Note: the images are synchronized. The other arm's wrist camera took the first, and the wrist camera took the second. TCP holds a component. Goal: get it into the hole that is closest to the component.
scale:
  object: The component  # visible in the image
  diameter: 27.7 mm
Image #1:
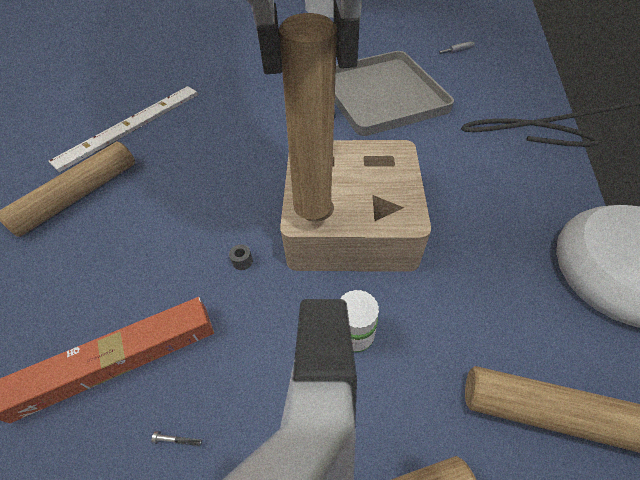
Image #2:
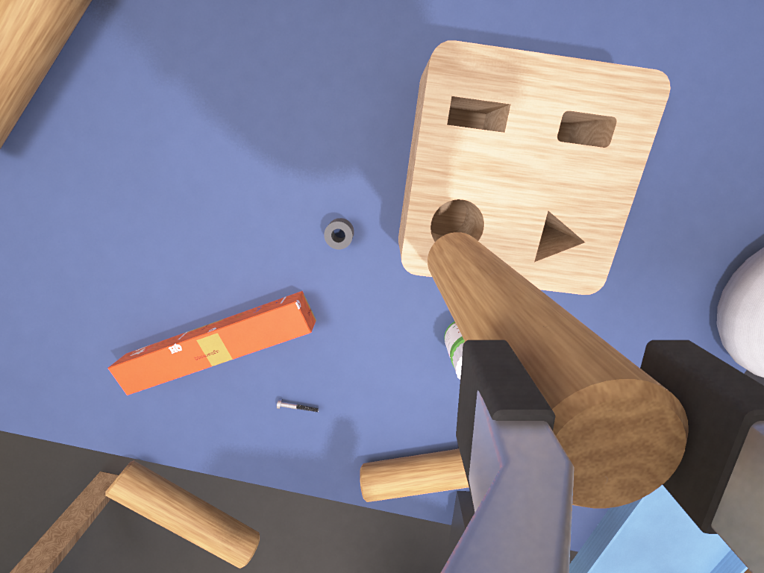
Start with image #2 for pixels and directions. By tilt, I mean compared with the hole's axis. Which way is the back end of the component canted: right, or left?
It's canted right.

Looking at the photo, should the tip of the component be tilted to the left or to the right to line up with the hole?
To the right.

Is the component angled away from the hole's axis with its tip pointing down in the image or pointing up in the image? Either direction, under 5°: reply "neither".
neither

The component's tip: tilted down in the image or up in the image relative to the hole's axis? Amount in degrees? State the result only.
0°

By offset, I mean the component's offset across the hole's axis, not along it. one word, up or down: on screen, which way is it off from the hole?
down

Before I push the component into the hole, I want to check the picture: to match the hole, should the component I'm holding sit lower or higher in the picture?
higher

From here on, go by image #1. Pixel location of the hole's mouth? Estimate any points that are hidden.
(316, 207)

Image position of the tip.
(312, 207)

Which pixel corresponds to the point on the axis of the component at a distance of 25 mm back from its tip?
(311, 182)

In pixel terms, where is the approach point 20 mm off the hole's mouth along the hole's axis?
(315, 190)

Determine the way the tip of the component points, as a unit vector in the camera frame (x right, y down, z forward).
[0.00, 0.61, 0.79]

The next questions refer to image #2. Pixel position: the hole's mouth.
(457, 226)

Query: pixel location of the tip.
(454, 259)

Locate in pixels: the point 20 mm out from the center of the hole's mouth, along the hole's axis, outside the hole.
(465, 234)

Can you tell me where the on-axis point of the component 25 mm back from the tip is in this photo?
(466, 274)

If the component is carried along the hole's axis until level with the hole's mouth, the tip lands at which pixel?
(449, 250)

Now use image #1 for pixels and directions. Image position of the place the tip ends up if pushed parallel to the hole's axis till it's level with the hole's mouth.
(313, 221)

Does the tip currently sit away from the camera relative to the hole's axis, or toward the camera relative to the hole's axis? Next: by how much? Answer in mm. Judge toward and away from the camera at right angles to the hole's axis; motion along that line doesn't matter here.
13.4 mm toward

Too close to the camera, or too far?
Too close.

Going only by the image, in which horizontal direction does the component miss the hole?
Leftward

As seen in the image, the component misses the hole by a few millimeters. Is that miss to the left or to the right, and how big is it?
To the left, 3.0 mm
